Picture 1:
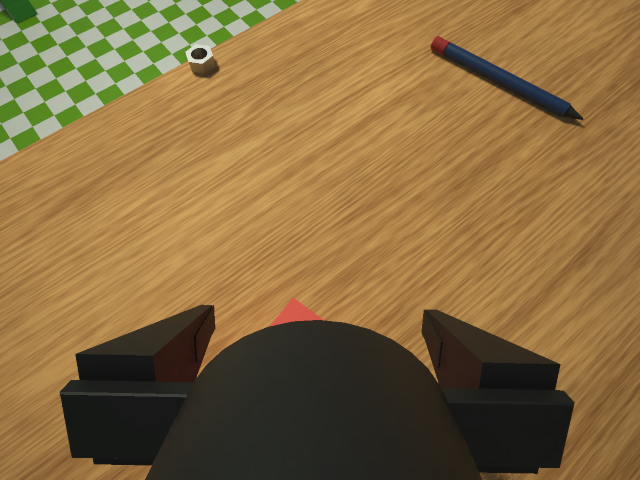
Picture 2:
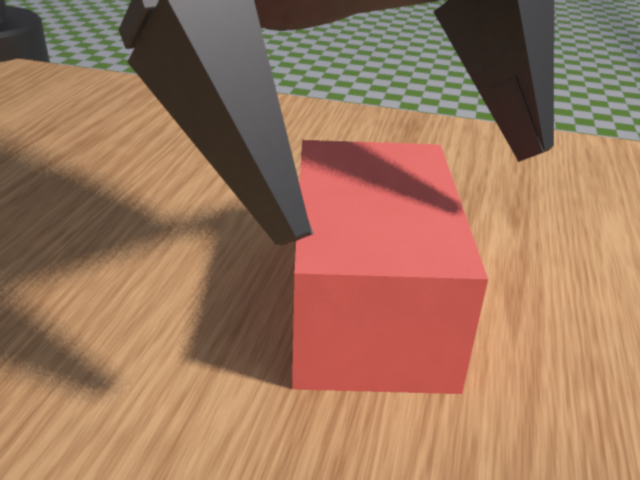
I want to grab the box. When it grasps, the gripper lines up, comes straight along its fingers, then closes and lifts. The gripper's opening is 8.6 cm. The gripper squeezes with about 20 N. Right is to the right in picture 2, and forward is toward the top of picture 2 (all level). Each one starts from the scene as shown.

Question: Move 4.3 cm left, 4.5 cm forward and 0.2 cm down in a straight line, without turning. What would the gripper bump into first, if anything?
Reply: Nothing

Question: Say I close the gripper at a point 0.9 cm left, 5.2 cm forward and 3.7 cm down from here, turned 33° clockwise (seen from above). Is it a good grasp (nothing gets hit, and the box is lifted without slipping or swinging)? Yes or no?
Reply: Yes

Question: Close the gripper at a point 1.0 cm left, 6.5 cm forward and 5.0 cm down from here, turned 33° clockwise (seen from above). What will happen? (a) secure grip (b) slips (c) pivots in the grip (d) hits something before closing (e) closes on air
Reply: a

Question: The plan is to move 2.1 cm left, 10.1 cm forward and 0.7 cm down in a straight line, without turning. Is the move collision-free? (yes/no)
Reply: yes

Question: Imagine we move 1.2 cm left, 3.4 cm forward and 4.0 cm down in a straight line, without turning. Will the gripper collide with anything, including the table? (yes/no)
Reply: yes

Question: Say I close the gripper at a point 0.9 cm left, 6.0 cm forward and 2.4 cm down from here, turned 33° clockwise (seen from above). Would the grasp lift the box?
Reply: Yes

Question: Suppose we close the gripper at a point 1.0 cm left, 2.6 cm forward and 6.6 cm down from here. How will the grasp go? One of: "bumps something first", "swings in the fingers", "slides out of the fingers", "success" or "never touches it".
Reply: bumps something first

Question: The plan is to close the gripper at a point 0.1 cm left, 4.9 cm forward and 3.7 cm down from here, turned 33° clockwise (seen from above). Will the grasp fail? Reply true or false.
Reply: false

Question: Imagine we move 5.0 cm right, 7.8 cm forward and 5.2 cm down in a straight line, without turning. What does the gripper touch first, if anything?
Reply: The box

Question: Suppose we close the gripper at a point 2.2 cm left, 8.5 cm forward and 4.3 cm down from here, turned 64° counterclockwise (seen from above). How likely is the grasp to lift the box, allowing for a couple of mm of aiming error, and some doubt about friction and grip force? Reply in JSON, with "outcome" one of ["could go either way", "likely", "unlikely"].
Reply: {"outcome": "unlikely"}

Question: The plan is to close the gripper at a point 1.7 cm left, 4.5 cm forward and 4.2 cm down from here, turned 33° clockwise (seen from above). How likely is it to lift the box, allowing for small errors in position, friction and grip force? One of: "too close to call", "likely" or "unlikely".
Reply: likely

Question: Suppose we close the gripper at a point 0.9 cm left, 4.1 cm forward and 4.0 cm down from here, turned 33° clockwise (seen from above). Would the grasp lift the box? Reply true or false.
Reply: true
